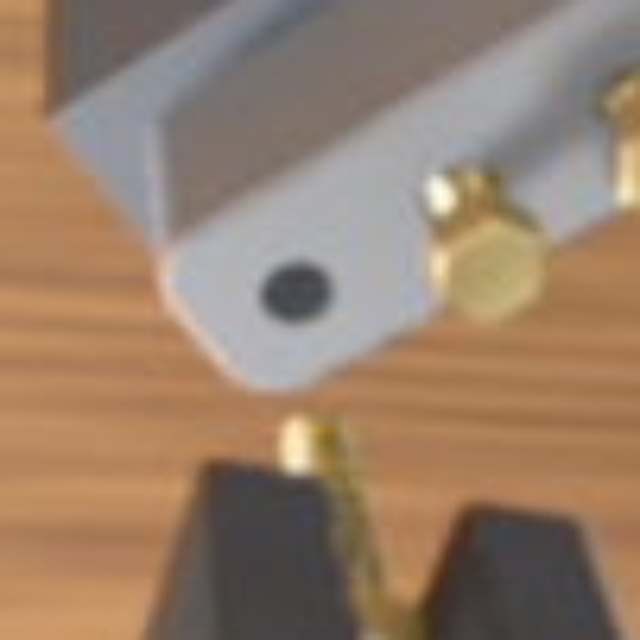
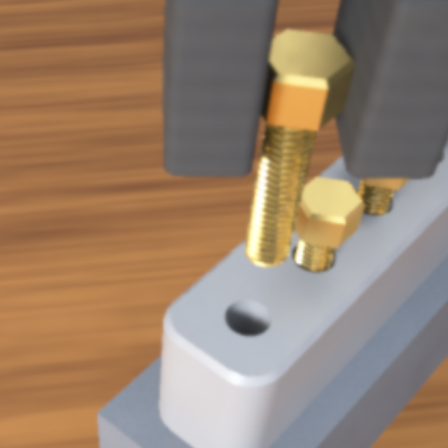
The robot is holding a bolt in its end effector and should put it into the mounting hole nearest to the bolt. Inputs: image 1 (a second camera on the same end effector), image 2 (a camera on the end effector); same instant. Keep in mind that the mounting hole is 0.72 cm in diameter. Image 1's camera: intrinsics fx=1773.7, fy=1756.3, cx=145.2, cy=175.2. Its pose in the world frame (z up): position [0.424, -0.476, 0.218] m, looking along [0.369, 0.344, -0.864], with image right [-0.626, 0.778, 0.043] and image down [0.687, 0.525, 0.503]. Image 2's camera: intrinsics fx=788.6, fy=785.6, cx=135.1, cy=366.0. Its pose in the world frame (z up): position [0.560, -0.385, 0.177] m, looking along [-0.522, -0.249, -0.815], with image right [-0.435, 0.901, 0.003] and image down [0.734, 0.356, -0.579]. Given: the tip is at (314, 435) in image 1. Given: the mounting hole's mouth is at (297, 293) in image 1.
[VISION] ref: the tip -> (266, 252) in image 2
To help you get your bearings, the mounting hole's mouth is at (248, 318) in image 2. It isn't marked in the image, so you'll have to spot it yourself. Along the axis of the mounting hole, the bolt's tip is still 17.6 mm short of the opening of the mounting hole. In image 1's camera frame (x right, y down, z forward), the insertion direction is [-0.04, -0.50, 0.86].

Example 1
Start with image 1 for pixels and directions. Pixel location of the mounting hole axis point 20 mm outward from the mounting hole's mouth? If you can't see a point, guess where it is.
(325, 426)
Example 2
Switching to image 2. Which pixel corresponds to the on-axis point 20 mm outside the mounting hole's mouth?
(266, 224)
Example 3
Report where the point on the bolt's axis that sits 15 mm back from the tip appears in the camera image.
(283, 164)
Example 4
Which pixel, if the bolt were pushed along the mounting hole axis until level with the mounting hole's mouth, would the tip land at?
(250, 332)
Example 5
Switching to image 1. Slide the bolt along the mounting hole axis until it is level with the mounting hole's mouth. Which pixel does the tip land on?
(290, 318)
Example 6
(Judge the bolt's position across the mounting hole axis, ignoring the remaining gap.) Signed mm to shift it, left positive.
-1.1 mm
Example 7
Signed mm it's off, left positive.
1.1 mm
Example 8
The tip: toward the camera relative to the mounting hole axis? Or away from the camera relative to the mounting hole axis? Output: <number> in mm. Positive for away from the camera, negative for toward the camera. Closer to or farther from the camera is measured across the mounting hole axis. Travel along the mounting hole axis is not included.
2.6
